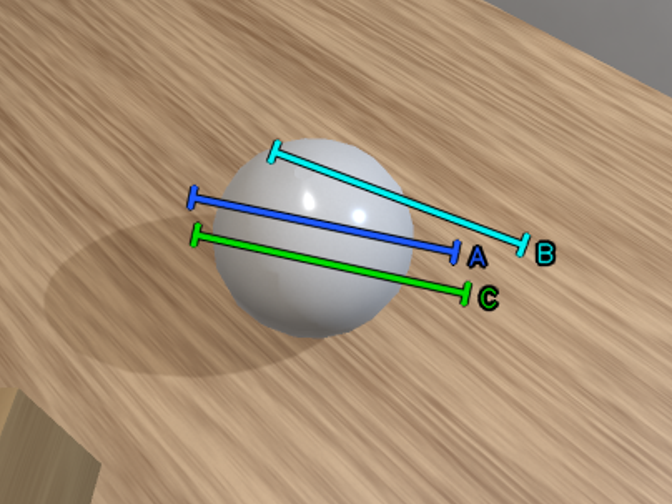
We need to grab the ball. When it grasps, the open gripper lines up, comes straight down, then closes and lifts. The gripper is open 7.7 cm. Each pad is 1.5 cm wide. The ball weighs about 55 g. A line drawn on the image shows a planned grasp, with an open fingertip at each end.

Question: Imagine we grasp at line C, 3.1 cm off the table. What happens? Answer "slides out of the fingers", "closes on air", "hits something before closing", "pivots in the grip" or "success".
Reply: success
